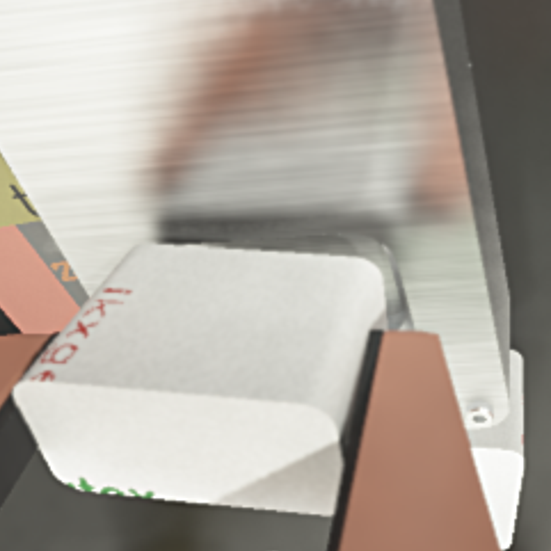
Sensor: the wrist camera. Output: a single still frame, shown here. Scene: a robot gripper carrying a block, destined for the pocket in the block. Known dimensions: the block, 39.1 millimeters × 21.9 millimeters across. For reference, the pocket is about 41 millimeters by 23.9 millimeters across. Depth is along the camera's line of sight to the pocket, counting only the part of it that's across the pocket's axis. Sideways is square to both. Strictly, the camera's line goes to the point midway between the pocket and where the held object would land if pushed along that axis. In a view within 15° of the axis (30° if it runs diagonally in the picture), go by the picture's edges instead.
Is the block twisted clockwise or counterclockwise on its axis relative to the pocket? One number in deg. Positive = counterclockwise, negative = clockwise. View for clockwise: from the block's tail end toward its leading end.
-7.4

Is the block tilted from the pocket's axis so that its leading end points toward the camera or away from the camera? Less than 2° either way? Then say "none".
none

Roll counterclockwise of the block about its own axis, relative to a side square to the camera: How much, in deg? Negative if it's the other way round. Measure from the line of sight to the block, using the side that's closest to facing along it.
+27.9

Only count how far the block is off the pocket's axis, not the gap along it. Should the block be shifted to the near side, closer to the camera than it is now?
No

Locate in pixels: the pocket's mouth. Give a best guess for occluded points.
x=271, y=303

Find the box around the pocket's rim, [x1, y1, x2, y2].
[125, 240, 407, 356]

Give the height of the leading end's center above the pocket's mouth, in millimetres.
4 mm

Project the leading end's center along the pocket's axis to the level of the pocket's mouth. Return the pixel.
x=271, y=280
